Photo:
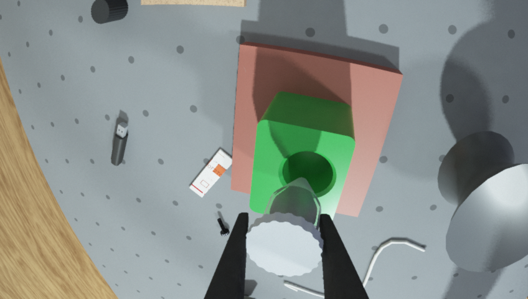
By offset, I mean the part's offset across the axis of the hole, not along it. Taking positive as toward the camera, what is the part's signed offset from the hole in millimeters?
-4.0 mm
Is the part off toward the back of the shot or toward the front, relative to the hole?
Toward the back
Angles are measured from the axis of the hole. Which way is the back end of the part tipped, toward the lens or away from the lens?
Toward the lens
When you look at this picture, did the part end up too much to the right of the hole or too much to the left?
left
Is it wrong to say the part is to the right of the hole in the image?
Yes
